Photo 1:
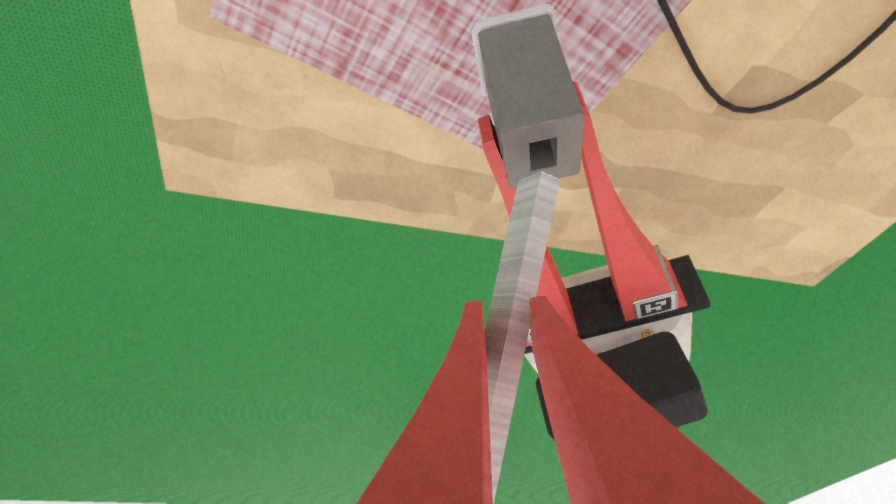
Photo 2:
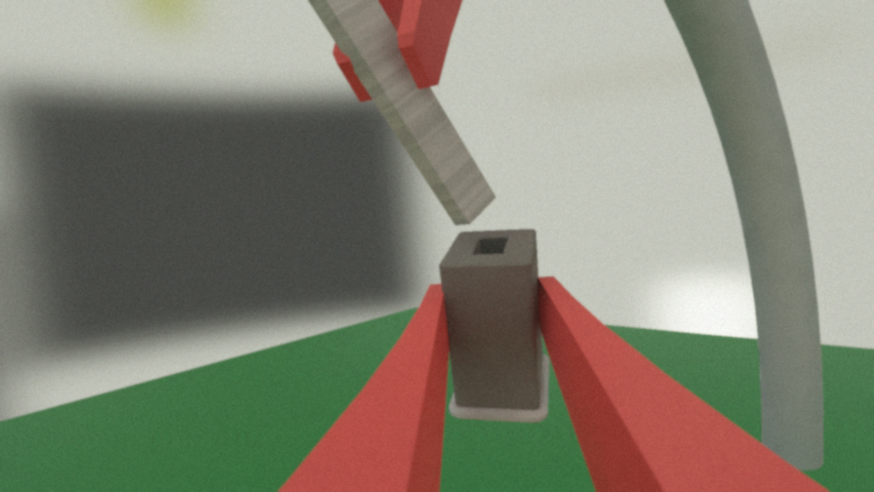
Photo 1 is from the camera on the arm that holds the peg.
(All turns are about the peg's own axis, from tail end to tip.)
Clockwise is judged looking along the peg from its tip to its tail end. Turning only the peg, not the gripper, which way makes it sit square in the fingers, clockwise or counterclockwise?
Clockwise

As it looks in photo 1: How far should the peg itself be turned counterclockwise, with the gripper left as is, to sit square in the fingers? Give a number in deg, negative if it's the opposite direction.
+31
